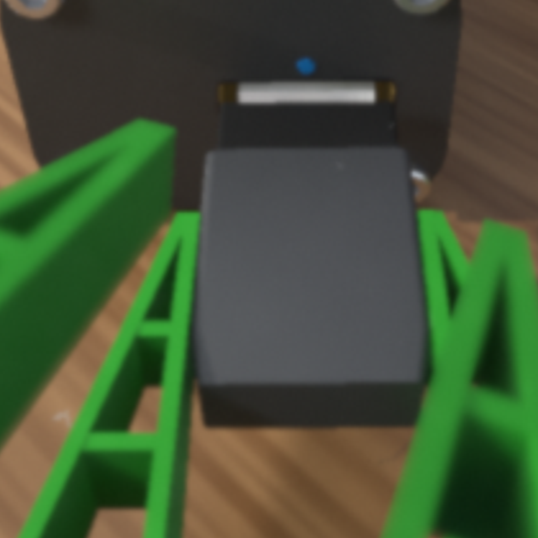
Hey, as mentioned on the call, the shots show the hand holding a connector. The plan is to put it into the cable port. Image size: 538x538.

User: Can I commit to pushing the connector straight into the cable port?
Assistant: Yes. It's lined up and straight, so guide it straight in.
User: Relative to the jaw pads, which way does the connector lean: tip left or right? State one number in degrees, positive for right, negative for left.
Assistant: 0
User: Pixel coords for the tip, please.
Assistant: (307, 117)
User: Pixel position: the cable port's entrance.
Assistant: (306, 100)
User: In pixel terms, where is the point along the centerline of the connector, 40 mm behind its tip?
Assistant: (311, 380)
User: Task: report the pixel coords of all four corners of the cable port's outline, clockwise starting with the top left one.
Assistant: (218, 82), (394, 81), (392, 118), (221, 120)
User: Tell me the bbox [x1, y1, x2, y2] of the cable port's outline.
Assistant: [218, 81, 394, 120]
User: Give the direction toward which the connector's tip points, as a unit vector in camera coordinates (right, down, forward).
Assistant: [0.00, -0.66, 0.75]
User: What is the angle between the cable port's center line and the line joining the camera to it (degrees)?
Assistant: 41 degrees
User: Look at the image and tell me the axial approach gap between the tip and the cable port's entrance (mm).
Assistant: 3.4 mm
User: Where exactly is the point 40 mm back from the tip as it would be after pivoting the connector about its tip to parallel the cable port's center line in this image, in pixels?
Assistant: (310, 382)
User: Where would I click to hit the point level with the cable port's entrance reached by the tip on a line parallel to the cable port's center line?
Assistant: (307, 100)
